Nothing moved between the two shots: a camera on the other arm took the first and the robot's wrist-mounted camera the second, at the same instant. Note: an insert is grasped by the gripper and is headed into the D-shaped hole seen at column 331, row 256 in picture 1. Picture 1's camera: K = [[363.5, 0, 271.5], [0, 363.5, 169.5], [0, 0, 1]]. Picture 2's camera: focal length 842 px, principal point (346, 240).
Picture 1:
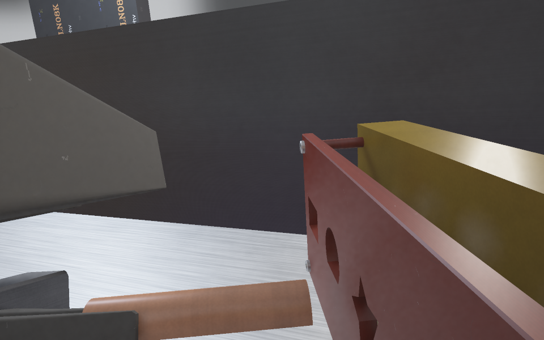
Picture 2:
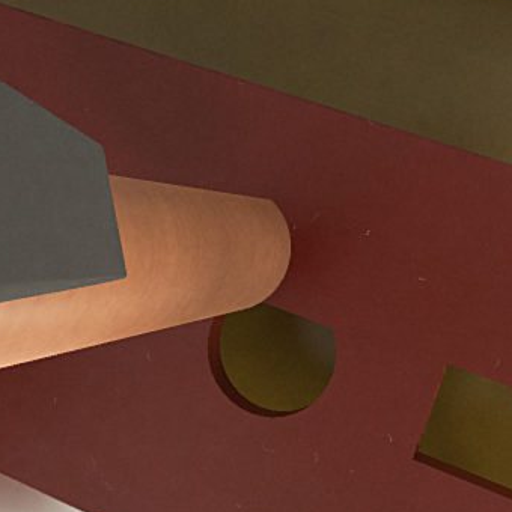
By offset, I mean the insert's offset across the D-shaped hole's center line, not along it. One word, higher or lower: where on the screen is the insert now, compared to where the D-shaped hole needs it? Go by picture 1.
lower
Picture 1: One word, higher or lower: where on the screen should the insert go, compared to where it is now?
higher
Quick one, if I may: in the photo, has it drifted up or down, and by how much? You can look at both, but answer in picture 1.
Down, 15.9 mm
